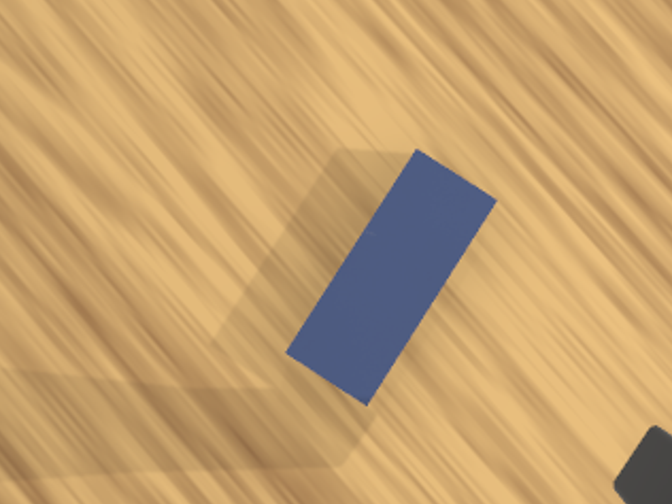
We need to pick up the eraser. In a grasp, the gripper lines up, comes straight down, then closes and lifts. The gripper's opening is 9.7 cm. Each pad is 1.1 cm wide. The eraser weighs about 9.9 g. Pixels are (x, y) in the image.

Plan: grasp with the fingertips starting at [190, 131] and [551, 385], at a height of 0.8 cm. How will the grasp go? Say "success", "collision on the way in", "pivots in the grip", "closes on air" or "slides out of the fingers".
success
